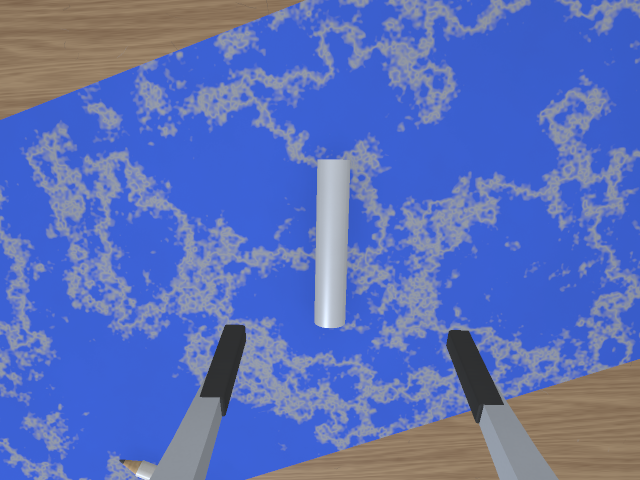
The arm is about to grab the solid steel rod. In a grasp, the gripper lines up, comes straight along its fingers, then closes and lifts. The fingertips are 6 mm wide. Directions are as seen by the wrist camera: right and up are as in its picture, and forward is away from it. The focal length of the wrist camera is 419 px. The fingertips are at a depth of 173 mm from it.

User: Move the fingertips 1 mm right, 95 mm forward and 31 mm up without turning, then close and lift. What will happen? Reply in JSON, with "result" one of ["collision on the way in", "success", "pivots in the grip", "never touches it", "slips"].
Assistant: {"result": "success"}
